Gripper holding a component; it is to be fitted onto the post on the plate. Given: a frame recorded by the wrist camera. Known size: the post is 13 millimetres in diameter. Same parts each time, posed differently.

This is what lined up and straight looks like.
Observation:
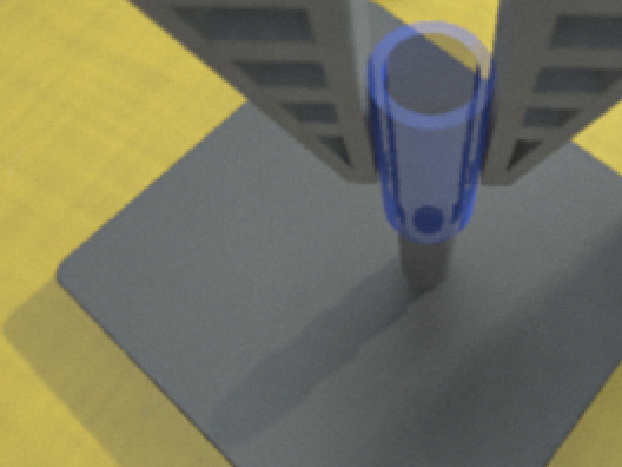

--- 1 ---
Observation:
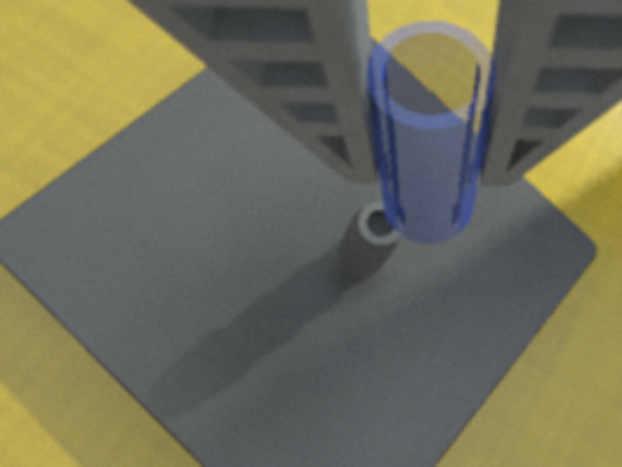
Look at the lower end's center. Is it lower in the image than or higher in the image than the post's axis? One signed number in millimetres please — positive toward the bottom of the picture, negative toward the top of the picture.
3.0
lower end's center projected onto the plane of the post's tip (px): (401, 237)
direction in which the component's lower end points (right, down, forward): [-0.01, 0.44, 0.90]

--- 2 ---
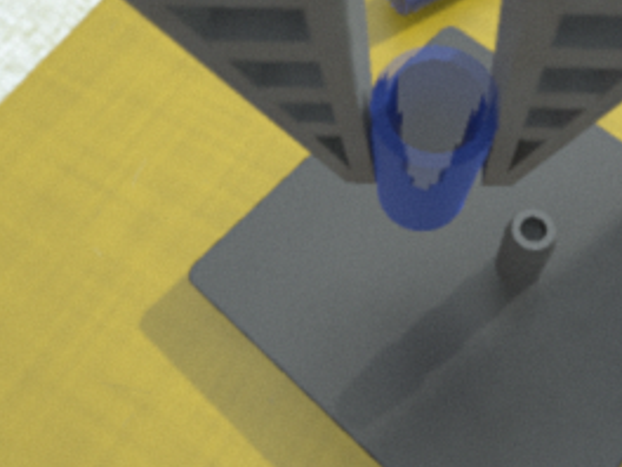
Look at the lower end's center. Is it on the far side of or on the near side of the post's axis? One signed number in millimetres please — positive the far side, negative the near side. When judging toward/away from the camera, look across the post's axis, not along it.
-8.1
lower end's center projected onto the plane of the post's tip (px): (421, 238)
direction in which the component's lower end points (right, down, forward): [-0.06, 0.27, 0.96]

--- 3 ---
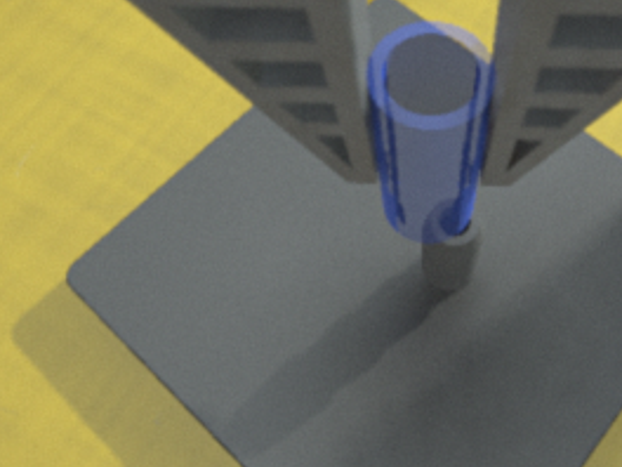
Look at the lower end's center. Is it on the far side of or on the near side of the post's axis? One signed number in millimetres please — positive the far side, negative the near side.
1.9
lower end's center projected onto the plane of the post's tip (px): (428, 210)
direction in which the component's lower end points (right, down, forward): [-0.01, 0.44, 0.90]

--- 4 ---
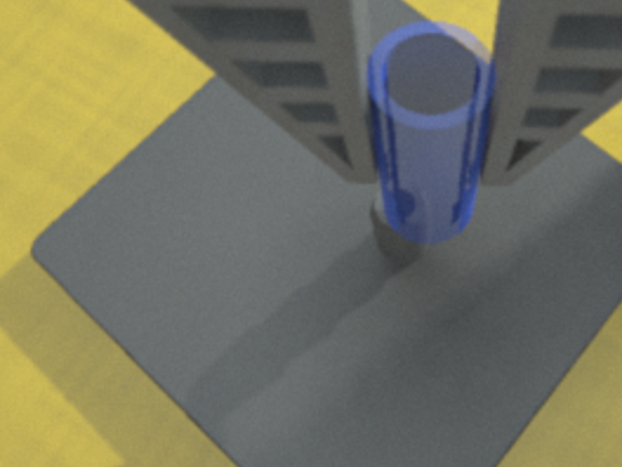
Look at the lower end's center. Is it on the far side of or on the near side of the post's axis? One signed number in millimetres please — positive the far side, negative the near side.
-1.9
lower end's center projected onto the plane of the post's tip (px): (428, 211)
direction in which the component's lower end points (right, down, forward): [-0.01, 0.44, 0.90]

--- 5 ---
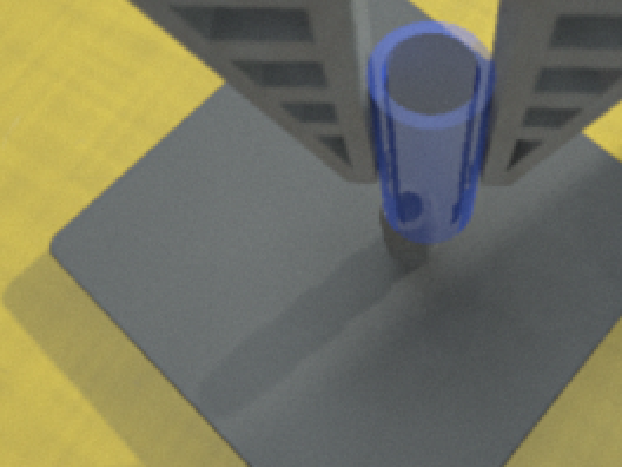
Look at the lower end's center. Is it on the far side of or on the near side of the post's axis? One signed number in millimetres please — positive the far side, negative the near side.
-2.2
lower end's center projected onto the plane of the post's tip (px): (429, 214)
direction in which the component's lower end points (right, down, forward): [-0.01, 0.44, 0.90]

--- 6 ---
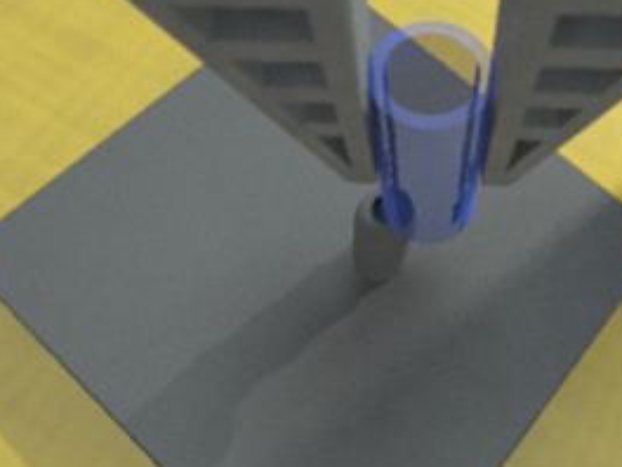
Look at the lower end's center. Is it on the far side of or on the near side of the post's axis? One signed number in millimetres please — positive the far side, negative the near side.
2.8
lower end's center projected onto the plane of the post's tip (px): (427, 203)
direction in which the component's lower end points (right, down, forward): [-0.01, 0.44, 0.90]

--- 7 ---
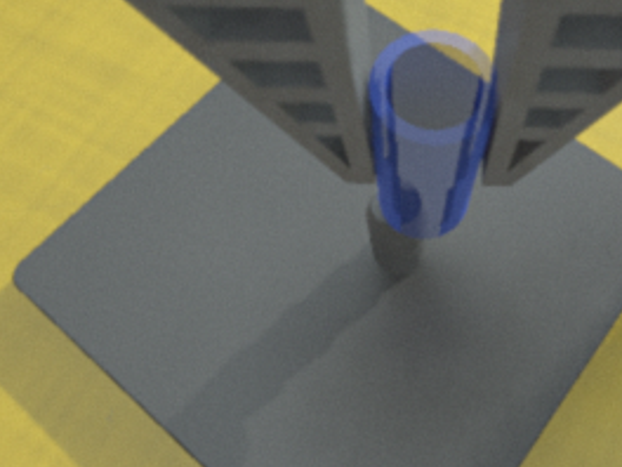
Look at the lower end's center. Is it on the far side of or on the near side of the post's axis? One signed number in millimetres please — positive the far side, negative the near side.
-0.3
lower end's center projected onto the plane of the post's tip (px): (423, 202)
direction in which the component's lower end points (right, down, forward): [-0.04, 0.37, 0.93]
